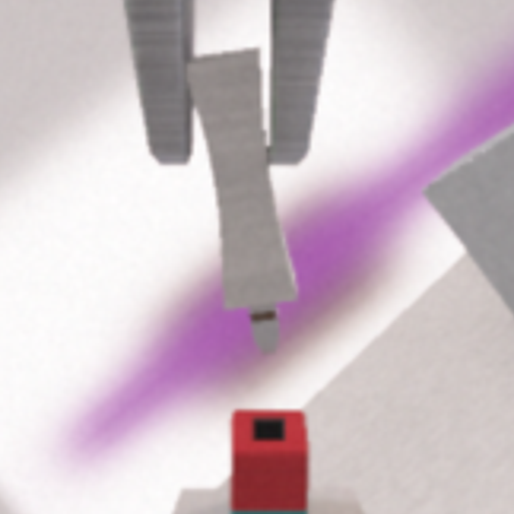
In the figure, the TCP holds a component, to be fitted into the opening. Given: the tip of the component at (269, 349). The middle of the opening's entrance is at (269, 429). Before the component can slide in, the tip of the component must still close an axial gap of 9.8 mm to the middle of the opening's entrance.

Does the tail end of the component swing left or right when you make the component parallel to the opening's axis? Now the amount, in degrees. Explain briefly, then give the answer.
Tip at (269, 349)
20 mm back along its center line: (236, 139)
If it were straight, that would be at (272, 137)
The difference has a component of 35.6 px left
At about 11.58 px/mm, that's 35.6 / 11.58 = 3.1 mm
Its tail end leans asin(3.1 / 20) = 9° that way, so its tip points right
Answer: 9° right
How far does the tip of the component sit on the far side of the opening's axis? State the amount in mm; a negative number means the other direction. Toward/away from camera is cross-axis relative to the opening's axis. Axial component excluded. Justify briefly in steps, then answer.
Tip at (269, 349), opening at (269, 429)
Gap along the axis ≈ 9.8 mm
Pushed straight in, it lands at (268, 442)
Its miss has a component of 13.2 px towards the camera
Scale that way ≈ 4.78 px/mm
Offset = 13.2 / 4.78 = 2.8 mm
Answer: -2.8
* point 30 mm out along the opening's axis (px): (272, 129)
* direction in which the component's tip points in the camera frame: [0.14, 0.89, 0.44]
